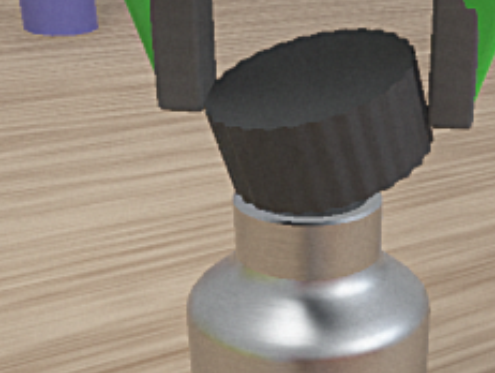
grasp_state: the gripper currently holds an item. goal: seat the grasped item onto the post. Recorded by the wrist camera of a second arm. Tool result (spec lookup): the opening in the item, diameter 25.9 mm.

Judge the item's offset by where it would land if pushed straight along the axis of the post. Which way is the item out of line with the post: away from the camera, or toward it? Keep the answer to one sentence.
It is out of line toward the camera.
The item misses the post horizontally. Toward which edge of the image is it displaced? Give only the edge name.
right
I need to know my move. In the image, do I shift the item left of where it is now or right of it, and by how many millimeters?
Left of it, 4 mm
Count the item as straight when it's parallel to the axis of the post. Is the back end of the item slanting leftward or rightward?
It slants leftward.
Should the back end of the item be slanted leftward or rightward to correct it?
It should be slanted rightward.
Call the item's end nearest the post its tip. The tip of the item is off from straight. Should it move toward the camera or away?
toward
